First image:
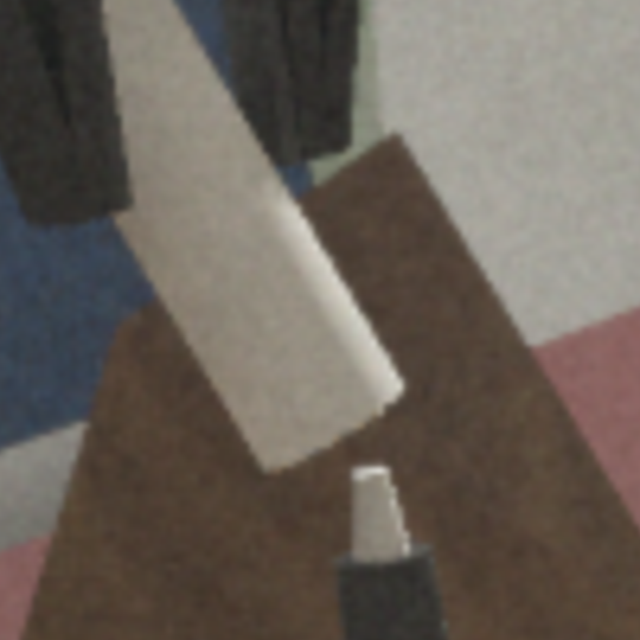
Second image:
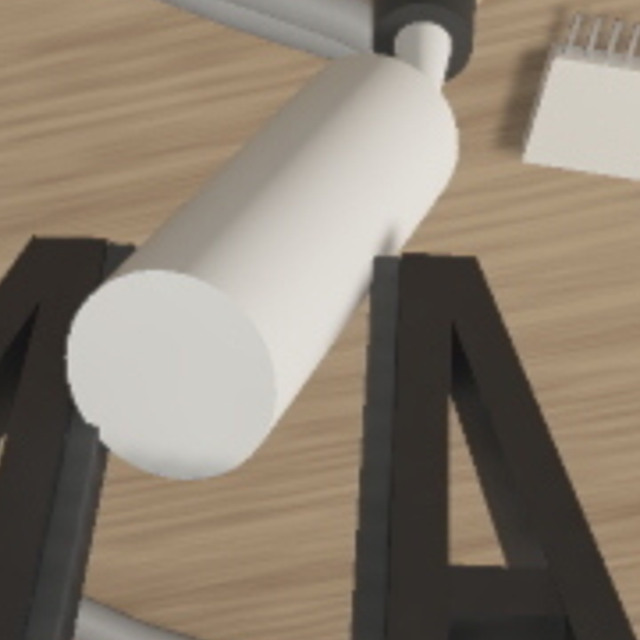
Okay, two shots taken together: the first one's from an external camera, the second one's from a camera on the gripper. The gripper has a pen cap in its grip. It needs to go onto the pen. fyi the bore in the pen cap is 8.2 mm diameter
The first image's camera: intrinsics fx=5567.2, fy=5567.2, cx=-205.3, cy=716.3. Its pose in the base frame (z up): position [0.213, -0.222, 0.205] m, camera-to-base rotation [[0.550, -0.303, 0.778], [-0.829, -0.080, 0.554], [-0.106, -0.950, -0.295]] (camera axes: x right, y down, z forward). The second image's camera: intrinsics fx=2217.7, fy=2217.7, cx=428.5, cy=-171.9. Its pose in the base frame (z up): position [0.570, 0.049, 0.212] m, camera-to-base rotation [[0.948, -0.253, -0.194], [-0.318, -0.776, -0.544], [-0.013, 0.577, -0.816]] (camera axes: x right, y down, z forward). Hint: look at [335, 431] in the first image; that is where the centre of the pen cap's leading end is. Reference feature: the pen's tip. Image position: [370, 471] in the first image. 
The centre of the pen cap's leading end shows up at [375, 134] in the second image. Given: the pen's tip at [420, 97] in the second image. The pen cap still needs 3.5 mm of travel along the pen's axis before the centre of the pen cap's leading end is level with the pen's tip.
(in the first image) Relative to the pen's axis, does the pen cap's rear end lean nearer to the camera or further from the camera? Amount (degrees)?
3 degrees further
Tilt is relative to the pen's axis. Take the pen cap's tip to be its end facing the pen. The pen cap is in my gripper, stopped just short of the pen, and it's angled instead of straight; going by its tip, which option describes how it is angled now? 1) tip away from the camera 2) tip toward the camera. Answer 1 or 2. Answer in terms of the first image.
2
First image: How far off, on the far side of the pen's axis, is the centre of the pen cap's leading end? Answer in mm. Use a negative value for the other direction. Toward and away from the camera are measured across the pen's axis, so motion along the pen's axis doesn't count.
-2.1
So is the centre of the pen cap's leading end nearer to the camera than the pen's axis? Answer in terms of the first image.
Yes
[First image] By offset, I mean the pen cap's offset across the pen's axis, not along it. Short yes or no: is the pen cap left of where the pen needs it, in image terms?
Yes
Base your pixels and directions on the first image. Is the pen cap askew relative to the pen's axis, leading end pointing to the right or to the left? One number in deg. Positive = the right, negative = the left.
22
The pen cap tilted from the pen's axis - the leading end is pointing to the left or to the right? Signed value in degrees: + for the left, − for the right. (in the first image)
-22
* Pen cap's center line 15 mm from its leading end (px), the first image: [222, 242]
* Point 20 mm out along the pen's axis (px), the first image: [327, 184]
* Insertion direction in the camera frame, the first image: [0.17, 0.96, 0.22]
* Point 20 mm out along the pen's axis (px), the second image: [414, 308]
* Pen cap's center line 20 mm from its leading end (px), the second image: [271, 257]
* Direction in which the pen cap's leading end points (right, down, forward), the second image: [0.27, -0.21, 0.94]
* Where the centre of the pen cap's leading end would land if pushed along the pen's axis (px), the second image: [377, 101]
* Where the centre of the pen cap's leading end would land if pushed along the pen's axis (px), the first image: [343, 481]
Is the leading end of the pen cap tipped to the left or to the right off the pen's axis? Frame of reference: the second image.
Right
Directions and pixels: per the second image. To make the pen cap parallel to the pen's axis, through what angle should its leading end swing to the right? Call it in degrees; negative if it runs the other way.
-15
